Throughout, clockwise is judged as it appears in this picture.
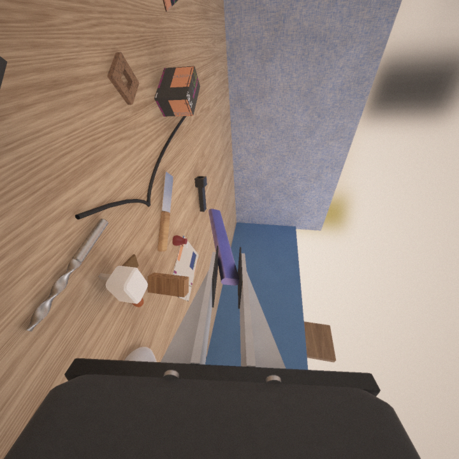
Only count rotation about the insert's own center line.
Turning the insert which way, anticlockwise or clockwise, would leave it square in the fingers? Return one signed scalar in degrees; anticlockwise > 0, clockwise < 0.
16
